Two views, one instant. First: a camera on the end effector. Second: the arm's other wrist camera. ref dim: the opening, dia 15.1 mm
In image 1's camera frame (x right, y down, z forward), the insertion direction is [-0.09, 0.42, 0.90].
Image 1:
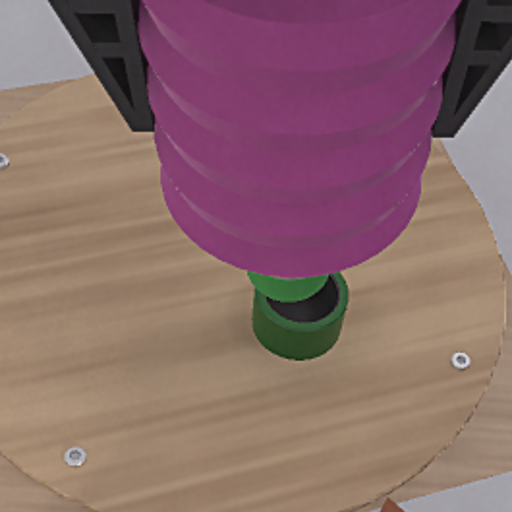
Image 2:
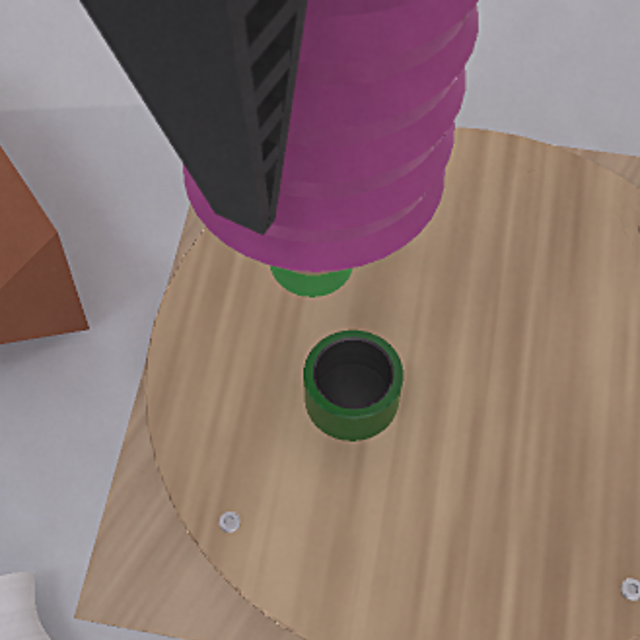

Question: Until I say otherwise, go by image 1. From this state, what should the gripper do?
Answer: Tilt the grasped fitting's tail end 4.0° right, pivoting on its leading end. Shift the grasped fitting 3 mm right and 12 mm away from the camera. Then push it straight in.
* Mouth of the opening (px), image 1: (302, 290)
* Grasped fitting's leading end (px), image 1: (287, 269)
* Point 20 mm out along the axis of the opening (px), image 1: (313, 224)
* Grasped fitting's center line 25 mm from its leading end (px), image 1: (291, 164)
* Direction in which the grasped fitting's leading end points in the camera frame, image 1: [-0.02, 0.42, 0.91]
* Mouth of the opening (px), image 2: (353, 372)
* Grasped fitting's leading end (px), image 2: (311, 264)
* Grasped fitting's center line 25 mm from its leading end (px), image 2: (314, 159)
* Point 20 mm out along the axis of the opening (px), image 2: (357, 318)
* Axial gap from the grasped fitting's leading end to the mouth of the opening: 22 mm
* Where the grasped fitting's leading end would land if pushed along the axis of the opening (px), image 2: (312, 328)
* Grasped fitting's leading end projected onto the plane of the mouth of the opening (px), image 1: (277, 337)

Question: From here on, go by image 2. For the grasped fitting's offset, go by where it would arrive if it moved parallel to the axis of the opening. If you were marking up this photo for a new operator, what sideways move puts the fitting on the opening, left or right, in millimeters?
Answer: Right, 8 mm

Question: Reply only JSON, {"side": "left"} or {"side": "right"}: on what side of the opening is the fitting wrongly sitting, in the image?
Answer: {"side": "left"}
